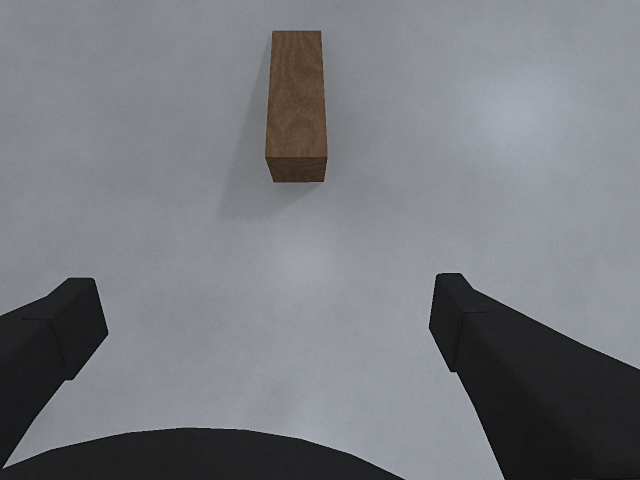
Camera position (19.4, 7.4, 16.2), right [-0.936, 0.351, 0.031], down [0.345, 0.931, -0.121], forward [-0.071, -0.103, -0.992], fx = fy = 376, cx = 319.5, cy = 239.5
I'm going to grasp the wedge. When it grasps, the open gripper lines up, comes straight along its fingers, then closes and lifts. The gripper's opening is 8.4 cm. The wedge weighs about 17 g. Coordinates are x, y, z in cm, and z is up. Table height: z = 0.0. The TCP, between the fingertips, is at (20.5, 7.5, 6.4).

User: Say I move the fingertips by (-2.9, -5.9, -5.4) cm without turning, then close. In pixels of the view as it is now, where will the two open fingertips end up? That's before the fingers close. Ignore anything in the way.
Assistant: (199, 139) and (399, 139)

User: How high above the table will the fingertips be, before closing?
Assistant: 1.0 cm

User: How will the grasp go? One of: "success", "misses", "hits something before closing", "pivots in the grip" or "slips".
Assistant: success
